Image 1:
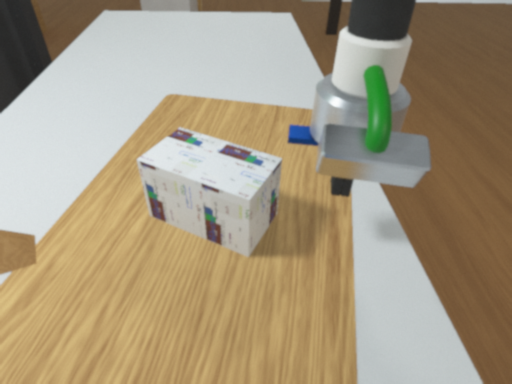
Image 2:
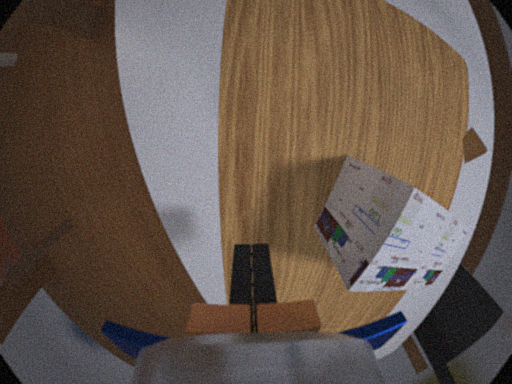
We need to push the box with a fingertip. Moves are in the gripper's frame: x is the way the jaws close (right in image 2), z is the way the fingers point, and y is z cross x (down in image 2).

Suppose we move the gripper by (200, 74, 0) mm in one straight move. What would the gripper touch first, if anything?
The box

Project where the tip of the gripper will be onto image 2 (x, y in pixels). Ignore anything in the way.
(430, 279)

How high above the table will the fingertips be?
63 mm
